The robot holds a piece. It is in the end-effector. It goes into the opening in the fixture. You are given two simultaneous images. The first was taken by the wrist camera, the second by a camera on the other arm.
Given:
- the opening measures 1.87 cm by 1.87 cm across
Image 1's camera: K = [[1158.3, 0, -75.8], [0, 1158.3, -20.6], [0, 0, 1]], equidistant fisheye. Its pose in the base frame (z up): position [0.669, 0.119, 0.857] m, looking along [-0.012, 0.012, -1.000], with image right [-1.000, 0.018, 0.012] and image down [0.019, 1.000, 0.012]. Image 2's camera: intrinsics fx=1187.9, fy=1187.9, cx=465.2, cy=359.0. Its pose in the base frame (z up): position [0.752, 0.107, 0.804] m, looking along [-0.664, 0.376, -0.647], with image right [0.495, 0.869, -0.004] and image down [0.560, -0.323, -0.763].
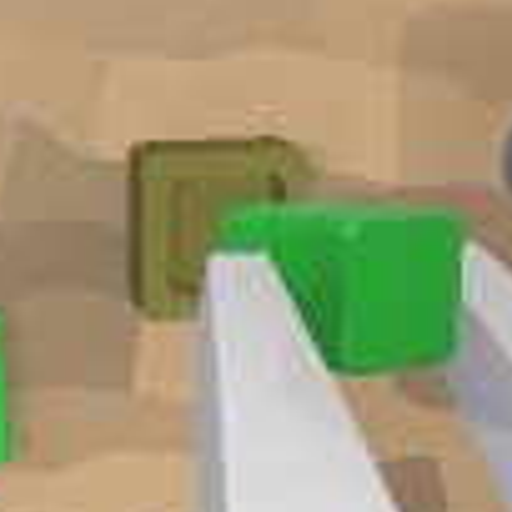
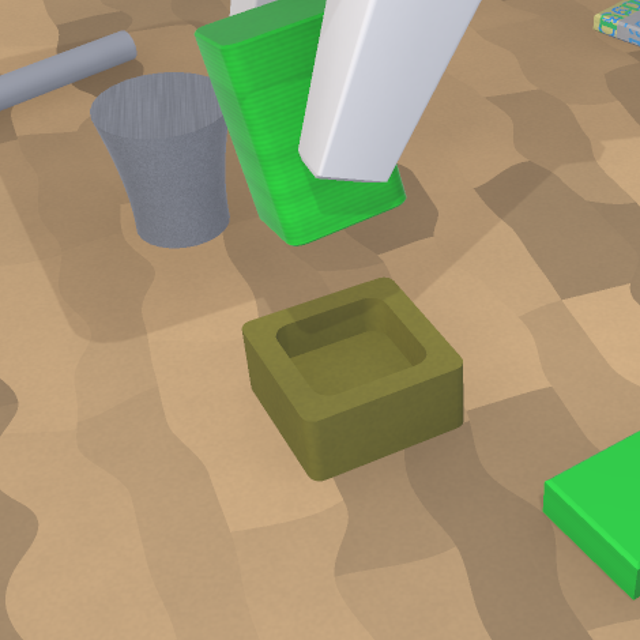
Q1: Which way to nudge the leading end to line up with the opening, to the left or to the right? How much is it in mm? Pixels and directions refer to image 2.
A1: 1.0 mm right
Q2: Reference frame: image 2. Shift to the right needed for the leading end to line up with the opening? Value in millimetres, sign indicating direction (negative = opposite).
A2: 1.0
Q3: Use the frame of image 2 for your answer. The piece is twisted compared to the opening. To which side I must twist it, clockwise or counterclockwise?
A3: Counterclockwise
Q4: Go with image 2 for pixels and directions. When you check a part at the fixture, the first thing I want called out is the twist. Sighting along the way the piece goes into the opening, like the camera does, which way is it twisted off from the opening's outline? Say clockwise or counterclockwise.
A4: clockwise
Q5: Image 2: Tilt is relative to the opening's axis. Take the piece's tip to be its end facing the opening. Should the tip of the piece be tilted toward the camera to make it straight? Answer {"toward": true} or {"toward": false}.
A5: {"toward": false}
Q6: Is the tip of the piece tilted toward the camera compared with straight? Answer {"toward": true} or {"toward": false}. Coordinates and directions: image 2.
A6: {"toward": true}
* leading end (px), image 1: (275, 269)
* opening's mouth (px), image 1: (226, 235)
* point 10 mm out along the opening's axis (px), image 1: (245, 250)
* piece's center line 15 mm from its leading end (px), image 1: (342, 282)
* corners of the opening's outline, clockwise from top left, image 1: (168, 178), (286, 172), (282, 289), (166, 297)
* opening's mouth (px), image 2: (350, 344)
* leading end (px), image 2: (331, 209)
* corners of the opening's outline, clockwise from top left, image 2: (269, 330), (378, 293), (433, 358), (319, 400)
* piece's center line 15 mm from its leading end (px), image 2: (299, 107)
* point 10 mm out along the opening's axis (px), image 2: (346, 292)
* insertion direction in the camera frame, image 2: [0.00, 0.76, 0.65]
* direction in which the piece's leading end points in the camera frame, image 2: [0.24, 0.84, 0.48]
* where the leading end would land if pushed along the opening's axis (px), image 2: (344, 346)
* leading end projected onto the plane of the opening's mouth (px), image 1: (226, 228)
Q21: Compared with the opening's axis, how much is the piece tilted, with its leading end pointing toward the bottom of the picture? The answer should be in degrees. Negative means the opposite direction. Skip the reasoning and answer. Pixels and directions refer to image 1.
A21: 7
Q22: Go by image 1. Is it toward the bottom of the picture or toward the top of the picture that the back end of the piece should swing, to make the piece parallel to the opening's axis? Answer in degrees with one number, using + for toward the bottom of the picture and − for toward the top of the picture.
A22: 7
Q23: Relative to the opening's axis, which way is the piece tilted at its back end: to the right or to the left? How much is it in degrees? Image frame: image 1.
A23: 15° right
